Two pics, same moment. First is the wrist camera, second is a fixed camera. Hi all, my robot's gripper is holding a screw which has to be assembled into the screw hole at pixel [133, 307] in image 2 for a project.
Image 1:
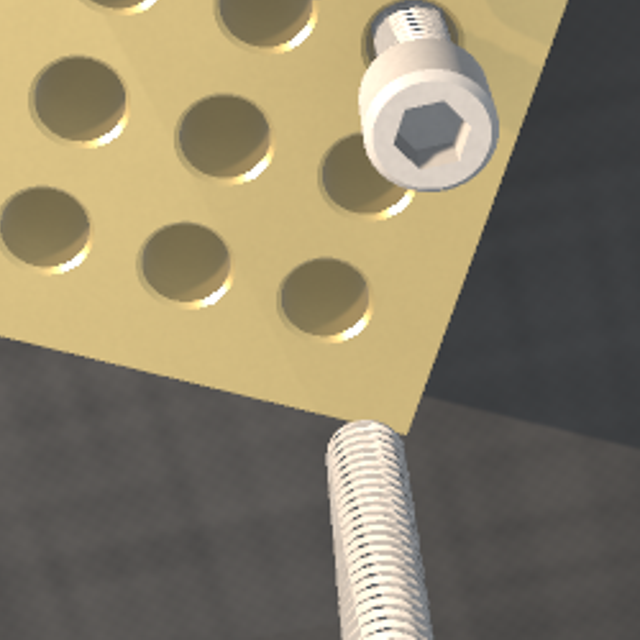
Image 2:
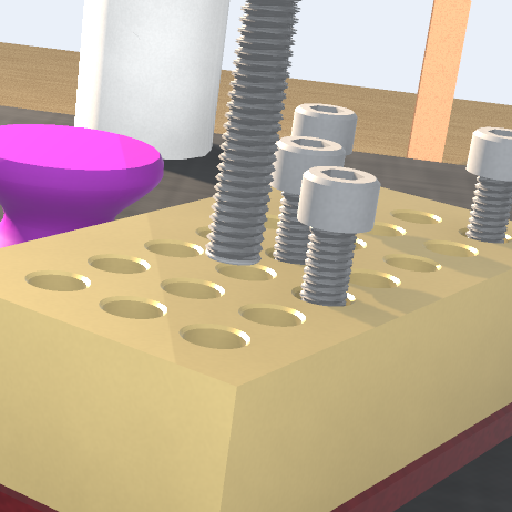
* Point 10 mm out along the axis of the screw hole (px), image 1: [181, 318]

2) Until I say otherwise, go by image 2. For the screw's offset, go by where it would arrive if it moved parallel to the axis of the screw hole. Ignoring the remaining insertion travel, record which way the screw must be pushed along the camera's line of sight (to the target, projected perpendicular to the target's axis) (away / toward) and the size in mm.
Away, 17.7 mm

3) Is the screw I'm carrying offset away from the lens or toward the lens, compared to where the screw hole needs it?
It's offset toward the lens.

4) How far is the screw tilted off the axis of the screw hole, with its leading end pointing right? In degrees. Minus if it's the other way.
-1.3
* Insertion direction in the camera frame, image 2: [-0.10, 0.92, 0.39]
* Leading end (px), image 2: [232, 257]
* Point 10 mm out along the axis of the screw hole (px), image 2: [139, 244]
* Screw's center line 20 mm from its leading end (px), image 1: [381, 586]
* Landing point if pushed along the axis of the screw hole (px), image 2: [219, 357]
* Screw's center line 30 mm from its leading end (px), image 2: [266, 36]

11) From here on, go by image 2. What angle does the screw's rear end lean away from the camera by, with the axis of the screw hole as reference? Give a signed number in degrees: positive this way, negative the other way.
1.5

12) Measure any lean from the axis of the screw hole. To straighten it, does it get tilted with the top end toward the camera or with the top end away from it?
Top toward
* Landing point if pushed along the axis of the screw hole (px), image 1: [357, 365]
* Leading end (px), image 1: [365, 451]
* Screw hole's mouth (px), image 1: [185, 266]

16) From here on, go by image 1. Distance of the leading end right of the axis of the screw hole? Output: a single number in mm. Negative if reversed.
18.4

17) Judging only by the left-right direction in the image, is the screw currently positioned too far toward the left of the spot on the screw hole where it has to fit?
No
